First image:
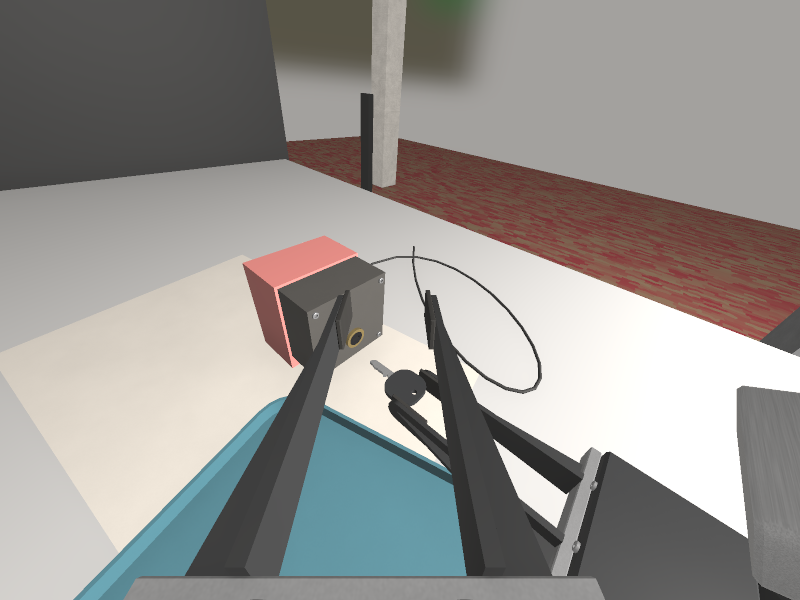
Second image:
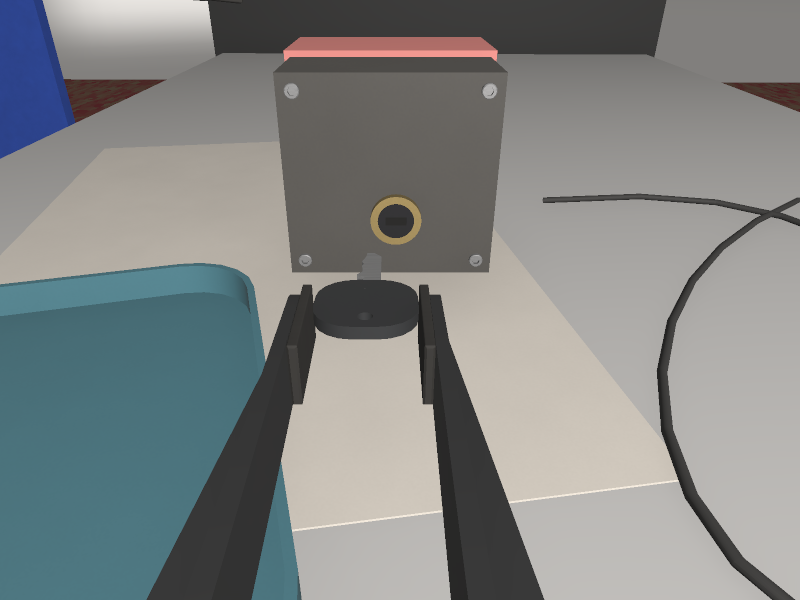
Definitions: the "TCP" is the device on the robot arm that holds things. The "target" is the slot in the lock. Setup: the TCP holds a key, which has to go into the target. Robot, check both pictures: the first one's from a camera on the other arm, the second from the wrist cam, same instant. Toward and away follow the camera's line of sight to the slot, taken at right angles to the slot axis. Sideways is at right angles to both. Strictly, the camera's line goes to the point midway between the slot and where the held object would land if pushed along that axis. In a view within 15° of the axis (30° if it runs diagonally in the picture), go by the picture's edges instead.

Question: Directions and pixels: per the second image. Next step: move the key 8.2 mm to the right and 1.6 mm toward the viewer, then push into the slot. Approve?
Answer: Not yet. Swing the key's back end 3° away from the viewer, pivoting on its leading end. Then make that move, and guide it straight in.
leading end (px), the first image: [370, 361]
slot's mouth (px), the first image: [356, 338]
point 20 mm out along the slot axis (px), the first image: [373, 351]
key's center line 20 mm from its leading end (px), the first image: [389, 375]
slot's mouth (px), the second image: [395, 221]
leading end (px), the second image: [370, 256]
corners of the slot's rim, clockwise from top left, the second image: [385, 217], [406, 217], [406, 225], [385, 225]
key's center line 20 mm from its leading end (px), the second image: [368, 282]
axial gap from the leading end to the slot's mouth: 25.9 mm
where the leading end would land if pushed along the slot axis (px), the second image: [372, 225]
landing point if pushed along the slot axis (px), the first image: [348, 344]
